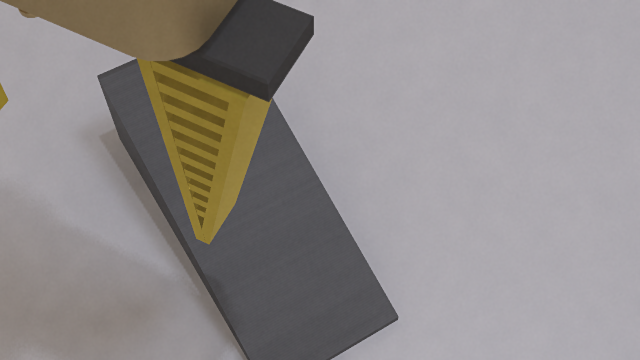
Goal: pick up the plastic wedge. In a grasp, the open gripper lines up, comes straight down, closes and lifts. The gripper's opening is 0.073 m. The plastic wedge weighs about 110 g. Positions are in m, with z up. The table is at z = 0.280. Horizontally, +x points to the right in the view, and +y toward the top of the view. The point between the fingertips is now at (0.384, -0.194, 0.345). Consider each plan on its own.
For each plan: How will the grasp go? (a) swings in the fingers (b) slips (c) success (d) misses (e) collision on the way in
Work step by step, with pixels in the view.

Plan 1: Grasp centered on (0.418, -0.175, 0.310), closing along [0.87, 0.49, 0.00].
Open fingertips: (130, 221) and (329, 130)
Their height above the table: 0.030 m
Way in: clear.
Between the pads: nothing. They close 0.006 m short of it.
Answer: d

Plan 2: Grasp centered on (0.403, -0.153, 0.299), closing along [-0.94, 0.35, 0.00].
Open fingertips: (105, 109) and (291, 170)
Their height above the table: 0.019 m
Way in: a finger hits the plastic wedge at (298, 149).
Answer: e

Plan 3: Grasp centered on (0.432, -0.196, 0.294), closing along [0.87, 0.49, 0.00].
Open fingertips: (175, 304) and (368, 209)
Their height above the table: 0.014 m
Way in: clear.
The fingers overlap it by 0.003 m from their tips.
Width at the pads: 0.050 m
Once gripped, the pads press on it head-on.
Weight: about 110 g
Center of mass: (225, 170), 0.036 m horizontally from the middle of where it's gripped
The pads can hold that.
Answer: c

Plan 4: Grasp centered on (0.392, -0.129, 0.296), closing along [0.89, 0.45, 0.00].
Open fingertips: (80, 124) and (262, 55)
Their height above the table: 0.016 m
Way in: clear.
The fingers overlap it by 0.023 m from their tips.
Width at the pads: 0.050 m
Once gripped, the pads press on it head-on.
Weight: about 110 g
Center of mass: (225, 170), 0.040 m horizontally from the middle of where it's gripped
The pads can hold that.
Answer: c

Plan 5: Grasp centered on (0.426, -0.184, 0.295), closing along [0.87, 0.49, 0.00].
Open fingertips: (159, 267) and (349, 176)
Their height above the table: 0.015 m
Way in: clear.
The fingers overlap it by 0.006 m from their tips.
Width at the pads: 0.050 m
Once gripped, the pads press on it head-on.
Weight: about 110 g
Center of mass: (225, 170), 0.024 m horizontally from the middle of where it's gripped
The pads can hold that.
Answer: c

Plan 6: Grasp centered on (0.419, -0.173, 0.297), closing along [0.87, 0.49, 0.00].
Open fingertips: (141, 235) and (331, 147)
Their height above the table: 0.017 m
Way in: clear.
The fingers overlap it by 0.008 m from their tips.
Width at the pads: 0.050 m
Once gripped, the pads press on it head-on.
Weight: about 110 g
Center of mass: (225, 170), 0.012 m horizontally from the middle of where it's gripped
The pads can hold that.
Answer: c

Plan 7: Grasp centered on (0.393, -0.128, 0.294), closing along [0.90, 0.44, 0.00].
Open fingertips: (83, 124) and (265, 57)
Their height above the table: 0.014 m
Way in: clear.
The fingers overlap it by 0.025 m from their tips.
Width at the pads: 0.050 m
Once gripped, the pads press on it head-on.
Weight: about 110 g
Center of mass: (225, 170), 0.040 m horizontally from the middle of where it's gripped
The pads can hold that.
Answer: c

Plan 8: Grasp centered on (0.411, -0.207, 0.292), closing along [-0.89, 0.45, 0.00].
Open fingertips: (119, 242) and (310, 334)
Their height above the table: 0.012 m
Way in: clear.
The fingers overlap it by 0.007 m from their tips.
They meet a corner or a slope.
That's too steep for friction to hold.
Answer: b
